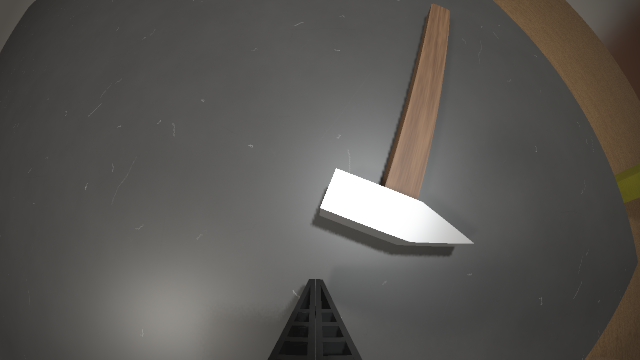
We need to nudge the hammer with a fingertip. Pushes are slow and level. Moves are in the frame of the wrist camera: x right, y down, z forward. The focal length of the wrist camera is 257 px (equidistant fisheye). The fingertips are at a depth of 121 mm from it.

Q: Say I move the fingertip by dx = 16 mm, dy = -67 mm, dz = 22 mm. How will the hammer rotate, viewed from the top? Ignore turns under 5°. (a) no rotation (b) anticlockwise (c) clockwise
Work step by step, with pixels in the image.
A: The push goes from (315, 294) to (344, 163).
In the image, it goes mostly up.
The center of mass is at (394, 191).
The push's line passes left of the center of mass.
Pushing up, left of the center of mass, turns it clockwise.
Answer: c

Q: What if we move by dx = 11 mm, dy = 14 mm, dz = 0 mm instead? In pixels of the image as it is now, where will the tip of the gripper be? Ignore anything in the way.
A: (337, 317)

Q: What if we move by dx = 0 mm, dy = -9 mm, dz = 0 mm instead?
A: (315, 277)

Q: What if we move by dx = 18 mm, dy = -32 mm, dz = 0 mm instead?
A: (352, 232)
